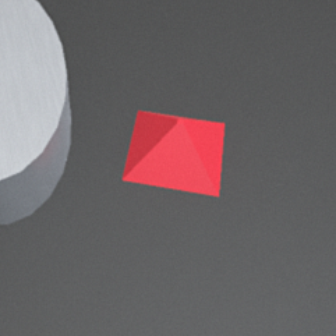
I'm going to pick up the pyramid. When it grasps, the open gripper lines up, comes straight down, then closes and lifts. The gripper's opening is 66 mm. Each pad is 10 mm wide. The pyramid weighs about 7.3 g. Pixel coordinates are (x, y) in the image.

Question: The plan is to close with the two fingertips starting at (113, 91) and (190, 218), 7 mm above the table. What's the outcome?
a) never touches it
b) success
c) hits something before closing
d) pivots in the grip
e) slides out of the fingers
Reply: e
